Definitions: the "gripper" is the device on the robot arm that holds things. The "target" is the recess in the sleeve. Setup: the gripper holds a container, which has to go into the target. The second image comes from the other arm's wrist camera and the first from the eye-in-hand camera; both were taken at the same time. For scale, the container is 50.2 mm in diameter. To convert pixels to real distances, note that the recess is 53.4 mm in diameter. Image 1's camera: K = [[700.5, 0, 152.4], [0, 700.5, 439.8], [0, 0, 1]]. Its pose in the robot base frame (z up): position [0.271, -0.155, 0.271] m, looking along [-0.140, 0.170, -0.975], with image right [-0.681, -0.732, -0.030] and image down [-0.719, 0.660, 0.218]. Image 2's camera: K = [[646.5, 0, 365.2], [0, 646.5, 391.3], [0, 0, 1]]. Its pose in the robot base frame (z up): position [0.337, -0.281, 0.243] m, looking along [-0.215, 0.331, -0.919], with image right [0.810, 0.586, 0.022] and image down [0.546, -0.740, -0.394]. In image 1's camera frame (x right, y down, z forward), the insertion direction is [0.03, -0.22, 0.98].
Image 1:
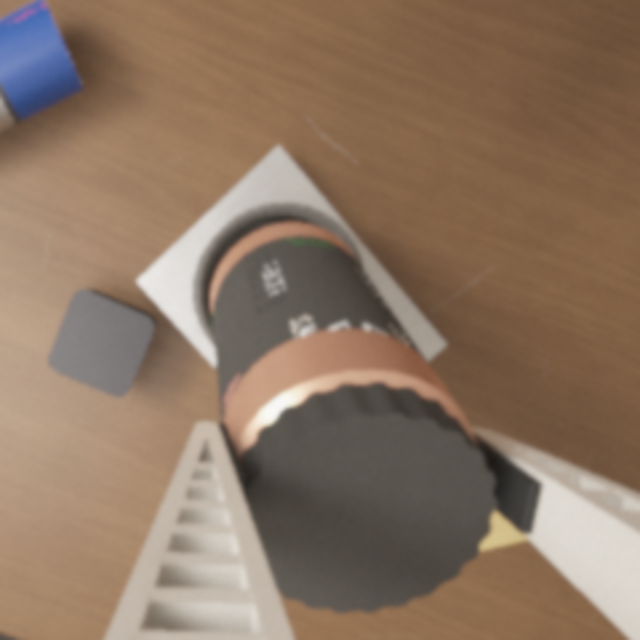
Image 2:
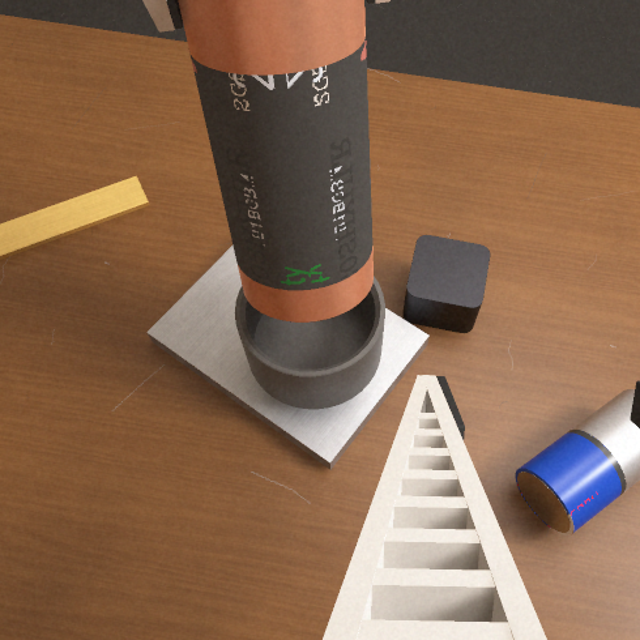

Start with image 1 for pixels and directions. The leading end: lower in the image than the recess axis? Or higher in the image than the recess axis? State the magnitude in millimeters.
1.4 mm lower
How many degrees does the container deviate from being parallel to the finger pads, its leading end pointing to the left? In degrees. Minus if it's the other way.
-2
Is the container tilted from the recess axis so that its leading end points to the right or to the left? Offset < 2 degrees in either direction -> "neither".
neither
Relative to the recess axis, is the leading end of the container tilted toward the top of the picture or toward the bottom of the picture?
up
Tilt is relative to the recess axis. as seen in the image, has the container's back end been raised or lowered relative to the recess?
it's been lowered.
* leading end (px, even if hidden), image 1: (285, 296)
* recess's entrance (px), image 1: (279, 291)
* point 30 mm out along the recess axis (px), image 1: (293, 292)
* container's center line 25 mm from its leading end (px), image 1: (295, 325)
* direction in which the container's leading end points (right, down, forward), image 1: [0.04, -0.53, 0.85]
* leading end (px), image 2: (308, 282)
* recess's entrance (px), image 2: (310, 308)
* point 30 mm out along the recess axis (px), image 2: (305, 266)
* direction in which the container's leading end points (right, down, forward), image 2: [0.04, 0.67, 0.74]
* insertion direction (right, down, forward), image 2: [-0.02, 0.39, 0.92]
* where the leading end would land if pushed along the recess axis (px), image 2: (311, 304)
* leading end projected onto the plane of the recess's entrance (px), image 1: (277, 296)
